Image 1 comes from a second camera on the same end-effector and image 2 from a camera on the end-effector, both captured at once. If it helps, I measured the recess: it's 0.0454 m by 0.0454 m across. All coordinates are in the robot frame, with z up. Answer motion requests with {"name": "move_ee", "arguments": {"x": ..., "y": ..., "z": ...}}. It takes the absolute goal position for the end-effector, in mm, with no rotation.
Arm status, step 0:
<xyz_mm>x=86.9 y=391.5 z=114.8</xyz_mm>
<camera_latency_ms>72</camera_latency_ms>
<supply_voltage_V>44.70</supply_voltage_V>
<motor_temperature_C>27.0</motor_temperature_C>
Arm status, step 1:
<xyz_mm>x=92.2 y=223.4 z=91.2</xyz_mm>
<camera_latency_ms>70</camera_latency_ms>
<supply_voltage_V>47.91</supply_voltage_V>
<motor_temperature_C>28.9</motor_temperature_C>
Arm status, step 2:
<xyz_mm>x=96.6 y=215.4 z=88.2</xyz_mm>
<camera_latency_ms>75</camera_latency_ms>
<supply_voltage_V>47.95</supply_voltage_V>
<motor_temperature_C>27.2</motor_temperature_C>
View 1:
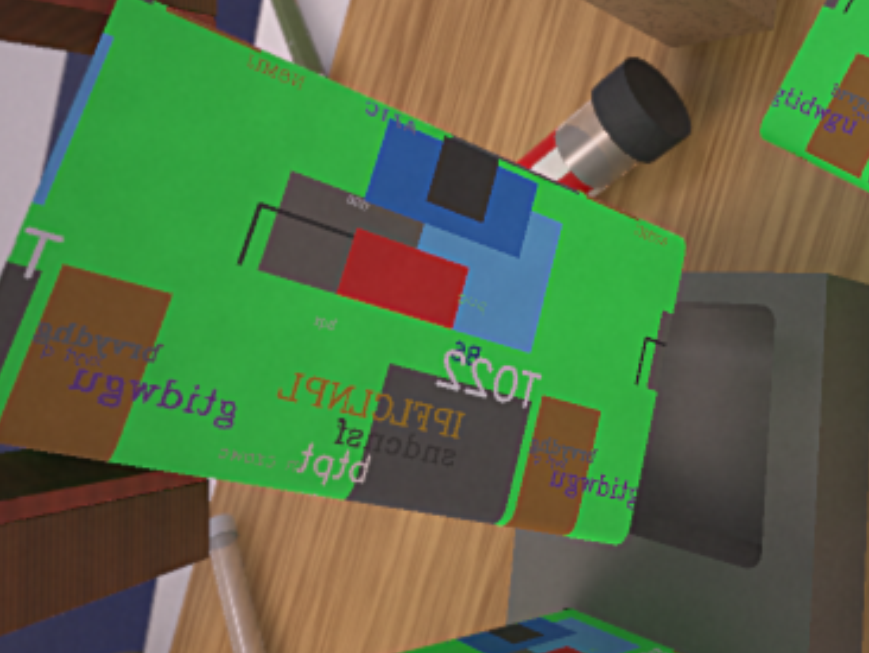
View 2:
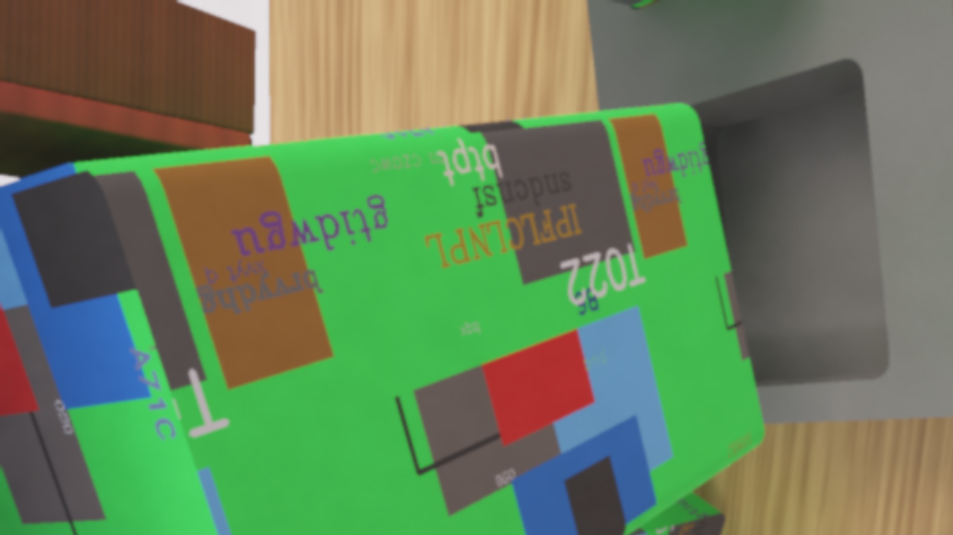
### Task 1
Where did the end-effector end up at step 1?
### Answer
x=92.2 y=223.4 z=91.2
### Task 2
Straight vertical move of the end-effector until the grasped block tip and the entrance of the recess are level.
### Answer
{"name": "move_ee", "arguments": {"x": 96.6, "y": 215.4, "z": 56.9}}
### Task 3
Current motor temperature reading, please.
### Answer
27.2 C
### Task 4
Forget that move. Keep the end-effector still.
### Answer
{"name": "move_ee", "arguments": {"x": 96.6, "y": 215.4, "z": 88.2}}
